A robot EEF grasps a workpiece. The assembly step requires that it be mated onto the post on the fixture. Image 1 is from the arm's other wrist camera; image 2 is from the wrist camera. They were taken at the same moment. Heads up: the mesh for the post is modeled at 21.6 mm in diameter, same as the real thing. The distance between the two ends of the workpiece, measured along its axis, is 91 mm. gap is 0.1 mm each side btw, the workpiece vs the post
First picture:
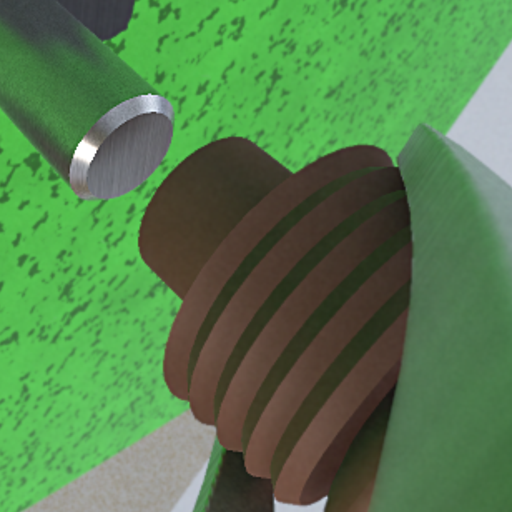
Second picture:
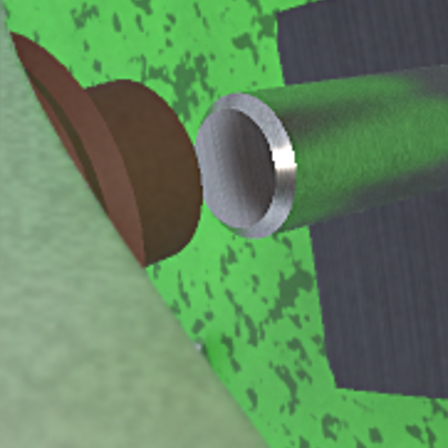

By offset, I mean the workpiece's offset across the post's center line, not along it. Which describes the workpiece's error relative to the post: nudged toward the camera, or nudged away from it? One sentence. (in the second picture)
It's nudged away from the camera.

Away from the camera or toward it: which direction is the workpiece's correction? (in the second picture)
Toward the camera.

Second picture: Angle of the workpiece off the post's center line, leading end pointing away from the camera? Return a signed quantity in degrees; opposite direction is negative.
1

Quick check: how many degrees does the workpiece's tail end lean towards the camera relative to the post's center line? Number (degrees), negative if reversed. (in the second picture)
1

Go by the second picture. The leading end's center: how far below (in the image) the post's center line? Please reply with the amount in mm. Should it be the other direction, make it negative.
-2

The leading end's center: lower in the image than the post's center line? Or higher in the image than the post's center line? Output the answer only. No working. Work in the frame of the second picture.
higher

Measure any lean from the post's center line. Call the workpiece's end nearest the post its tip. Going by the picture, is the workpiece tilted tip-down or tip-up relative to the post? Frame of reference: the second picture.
tip-up

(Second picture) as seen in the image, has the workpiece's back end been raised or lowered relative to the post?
it's been lowered.
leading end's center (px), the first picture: x=202, y=205
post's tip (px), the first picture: x=130, y=156
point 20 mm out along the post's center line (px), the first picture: x=209, y=235
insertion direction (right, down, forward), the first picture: [-0.70, -0.67, 0.25]
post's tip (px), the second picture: x=233, y=168
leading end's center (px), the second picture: x=139, y=169
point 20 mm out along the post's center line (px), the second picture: x=124, y=190
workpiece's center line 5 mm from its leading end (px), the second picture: x=112, y=178
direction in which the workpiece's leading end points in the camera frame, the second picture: [0.84, -0.28, 0.47]
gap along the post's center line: 13 mm
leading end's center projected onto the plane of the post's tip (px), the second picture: x=209, y=156
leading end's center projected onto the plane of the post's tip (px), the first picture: x=151, y=156

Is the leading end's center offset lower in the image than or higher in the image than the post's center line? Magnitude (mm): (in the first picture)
higher, 2 mm
